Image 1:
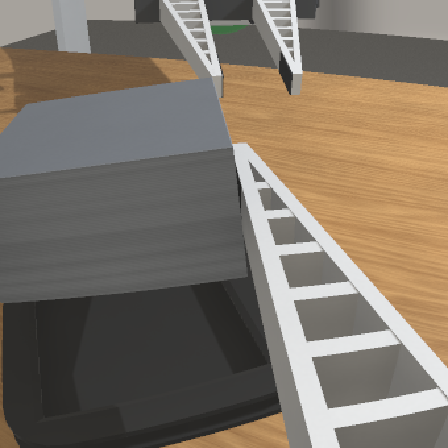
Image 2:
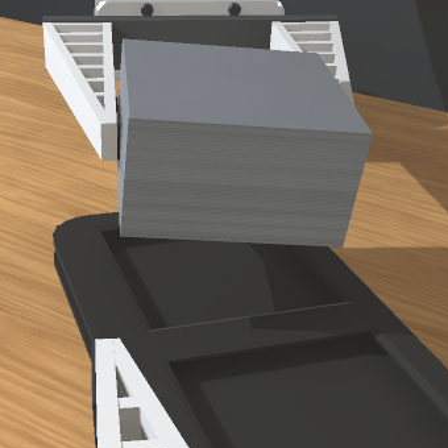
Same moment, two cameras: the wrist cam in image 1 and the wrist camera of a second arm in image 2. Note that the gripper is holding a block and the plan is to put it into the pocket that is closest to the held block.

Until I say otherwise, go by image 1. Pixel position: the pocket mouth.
(134, 319)
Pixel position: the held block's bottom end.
(128, 230)
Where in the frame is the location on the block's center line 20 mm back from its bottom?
(114, 165)
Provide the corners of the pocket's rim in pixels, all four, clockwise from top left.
(32, 280), (202, 245), (269, 361), (42, 415)
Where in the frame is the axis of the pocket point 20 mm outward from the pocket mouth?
(124, 265)
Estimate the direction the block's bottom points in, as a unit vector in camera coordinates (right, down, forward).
[0.12, 0.93, 0.34]
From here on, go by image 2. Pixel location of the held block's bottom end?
(219, 189)
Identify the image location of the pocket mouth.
(215, 261)
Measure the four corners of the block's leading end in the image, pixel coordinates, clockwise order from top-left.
(115, 141), (297, 152), (342, 247), (120, 237)
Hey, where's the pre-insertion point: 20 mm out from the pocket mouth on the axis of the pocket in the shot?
(220, 205)
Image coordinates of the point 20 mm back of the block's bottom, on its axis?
(228, 125)
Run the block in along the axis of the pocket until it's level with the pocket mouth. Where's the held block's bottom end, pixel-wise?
(211, 271)
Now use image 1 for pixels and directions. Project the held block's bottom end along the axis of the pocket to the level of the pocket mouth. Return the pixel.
(141, 306)
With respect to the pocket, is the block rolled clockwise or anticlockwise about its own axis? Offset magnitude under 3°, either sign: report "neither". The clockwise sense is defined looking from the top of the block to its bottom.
clockwise
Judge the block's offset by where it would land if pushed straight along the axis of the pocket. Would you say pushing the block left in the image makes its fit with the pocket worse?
No
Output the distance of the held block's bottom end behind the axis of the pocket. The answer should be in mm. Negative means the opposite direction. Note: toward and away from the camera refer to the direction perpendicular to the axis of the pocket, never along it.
6
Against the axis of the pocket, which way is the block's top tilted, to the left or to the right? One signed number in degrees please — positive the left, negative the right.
2
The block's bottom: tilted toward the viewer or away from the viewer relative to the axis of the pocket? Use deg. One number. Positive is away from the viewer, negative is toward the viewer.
-3
